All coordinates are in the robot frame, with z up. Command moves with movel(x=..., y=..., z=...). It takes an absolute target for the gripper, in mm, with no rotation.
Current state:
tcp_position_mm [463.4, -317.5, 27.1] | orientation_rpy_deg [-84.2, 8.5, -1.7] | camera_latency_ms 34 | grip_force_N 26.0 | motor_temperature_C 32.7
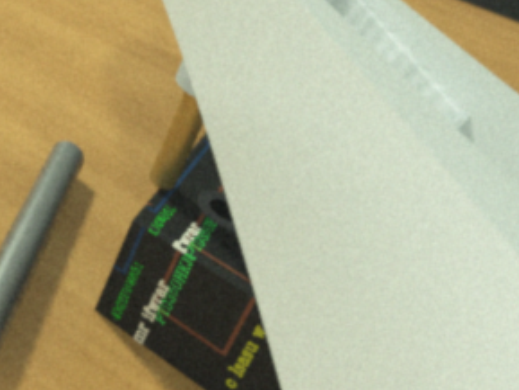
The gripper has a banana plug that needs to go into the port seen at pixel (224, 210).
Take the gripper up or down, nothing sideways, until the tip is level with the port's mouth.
movel(x=463.4, y=-317.5, z=27.0)

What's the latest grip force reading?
26.0 N
